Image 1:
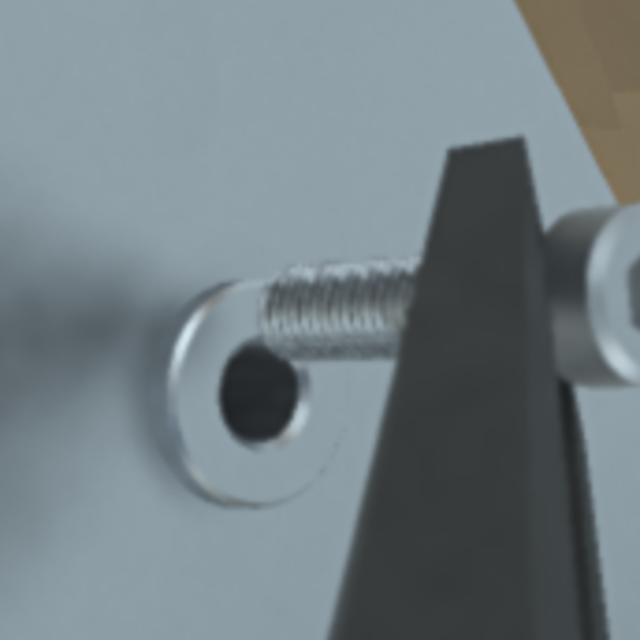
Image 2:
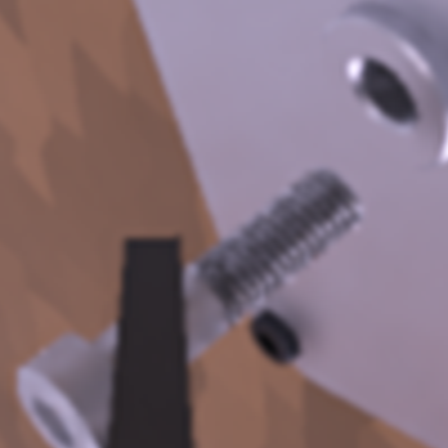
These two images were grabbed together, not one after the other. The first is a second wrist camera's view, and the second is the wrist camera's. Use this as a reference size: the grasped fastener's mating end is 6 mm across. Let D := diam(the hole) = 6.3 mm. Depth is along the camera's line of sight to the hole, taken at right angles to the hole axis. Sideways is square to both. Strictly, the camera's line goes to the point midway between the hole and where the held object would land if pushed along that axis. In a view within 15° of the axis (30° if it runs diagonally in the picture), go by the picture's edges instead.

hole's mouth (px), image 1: [265, 393]
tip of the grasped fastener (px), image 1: [293, 313]
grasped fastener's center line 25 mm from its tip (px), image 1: [584, 298]
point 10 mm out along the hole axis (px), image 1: [364, 392]
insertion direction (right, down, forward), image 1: [-0.68, 0.15, 0.71]
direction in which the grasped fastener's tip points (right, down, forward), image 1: [-0.68, 0.15, 0.71]
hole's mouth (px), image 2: [383, 95]
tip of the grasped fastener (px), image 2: [337, 194]
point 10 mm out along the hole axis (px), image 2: [295, 163]
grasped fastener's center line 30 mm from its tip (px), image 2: [55, 420]
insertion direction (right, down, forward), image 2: [0.74, -0.54, 0.40]
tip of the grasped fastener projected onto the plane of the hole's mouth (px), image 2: [394, 148]
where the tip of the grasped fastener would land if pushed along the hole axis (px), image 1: [228, 317]

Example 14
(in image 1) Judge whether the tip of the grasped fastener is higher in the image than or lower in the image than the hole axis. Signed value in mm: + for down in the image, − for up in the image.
-4.8

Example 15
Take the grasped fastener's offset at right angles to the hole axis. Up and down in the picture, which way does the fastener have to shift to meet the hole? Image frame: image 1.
Down

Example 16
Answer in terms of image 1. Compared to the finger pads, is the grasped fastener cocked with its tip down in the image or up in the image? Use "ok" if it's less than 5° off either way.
down

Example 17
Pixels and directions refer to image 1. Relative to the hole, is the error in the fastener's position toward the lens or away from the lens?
Toward the lens

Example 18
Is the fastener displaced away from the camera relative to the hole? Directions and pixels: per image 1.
No
